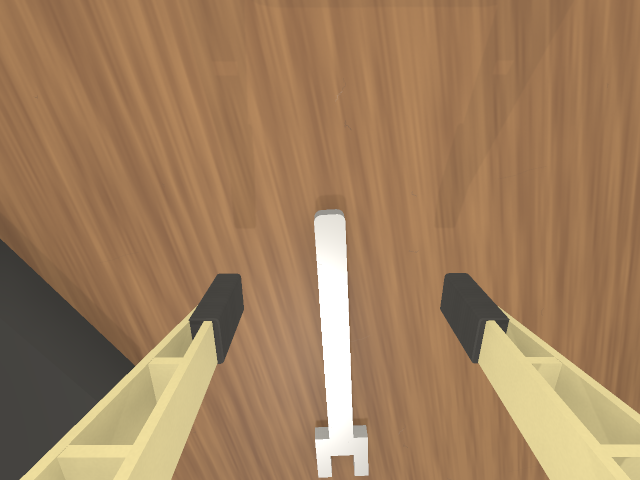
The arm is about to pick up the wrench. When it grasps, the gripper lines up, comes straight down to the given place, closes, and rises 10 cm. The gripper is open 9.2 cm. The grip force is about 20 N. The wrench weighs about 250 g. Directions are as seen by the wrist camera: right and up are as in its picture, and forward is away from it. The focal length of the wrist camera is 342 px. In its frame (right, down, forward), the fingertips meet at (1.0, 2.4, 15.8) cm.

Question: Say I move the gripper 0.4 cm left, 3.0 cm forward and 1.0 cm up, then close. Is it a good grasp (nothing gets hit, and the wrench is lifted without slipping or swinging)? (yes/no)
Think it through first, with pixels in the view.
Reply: Open fingertips: (248, 266) and (416, 266)
Their height above the table: 0.4 cm
Way in: clear.
The fingers overlap it by 0.5 cm from their tips.
Width at the pads: 1.6 cm
Once gripped, the pads press on it head-on.
Weight: about 250 g
Center of mass: (337, 373), 7.3 cm horizontally from the middle of where it's gripped
The pads can hold that.
Answer: yes

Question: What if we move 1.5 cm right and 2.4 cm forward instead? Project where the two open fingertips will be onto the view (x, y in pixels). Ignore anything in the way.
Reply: (281, 285) and (454, 285)

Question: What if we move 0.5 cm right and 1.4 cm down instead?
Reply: (254, 322) and (453, 321)

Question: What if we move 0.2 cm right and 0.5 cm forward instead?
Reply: (249, 291) and (442, 290)

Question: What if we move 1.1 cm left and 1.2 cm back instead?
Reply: (210, 297) and (426, 296)
